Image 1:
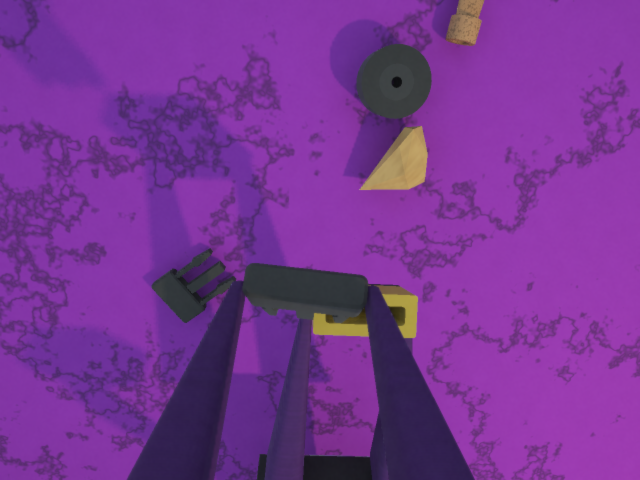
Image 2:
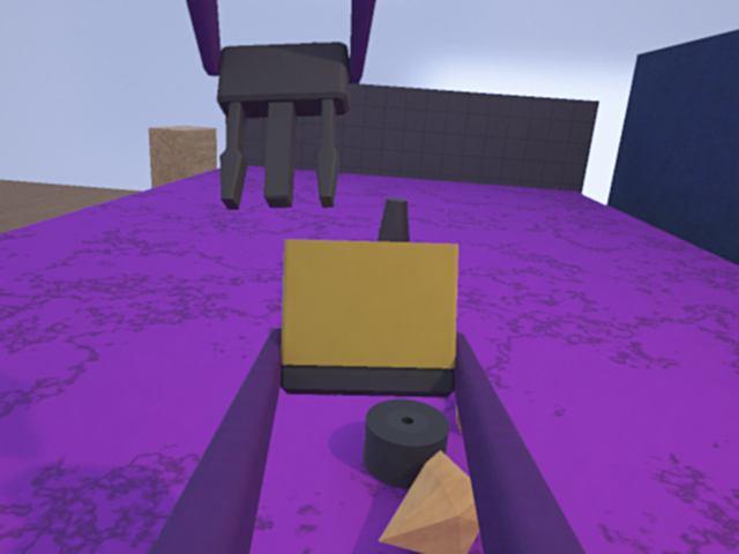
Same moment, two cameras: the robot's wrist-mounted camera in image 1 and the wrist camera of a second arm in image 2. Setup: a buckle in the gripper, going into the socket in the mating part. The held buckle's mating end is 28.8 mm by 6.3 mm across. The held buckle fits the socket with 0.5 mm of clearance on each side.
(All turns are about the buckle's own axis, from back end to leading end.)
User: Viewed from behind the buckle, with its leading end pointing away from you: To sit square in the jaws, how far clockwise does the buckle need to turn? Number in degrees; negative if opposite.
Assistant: -5
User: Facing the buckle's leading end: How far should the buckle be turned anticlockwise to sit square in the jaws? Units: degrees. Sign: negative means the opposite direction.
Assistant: -5
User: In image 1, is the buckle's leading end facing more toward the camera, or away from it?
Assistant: away
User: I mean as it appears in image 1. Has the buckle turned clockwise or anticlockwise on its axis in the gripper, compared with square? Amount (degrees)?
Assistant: 5 degrees clockwise
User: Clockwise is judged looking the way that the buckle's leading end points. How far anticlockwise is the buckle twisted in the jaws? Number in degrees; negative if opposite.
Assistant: -5
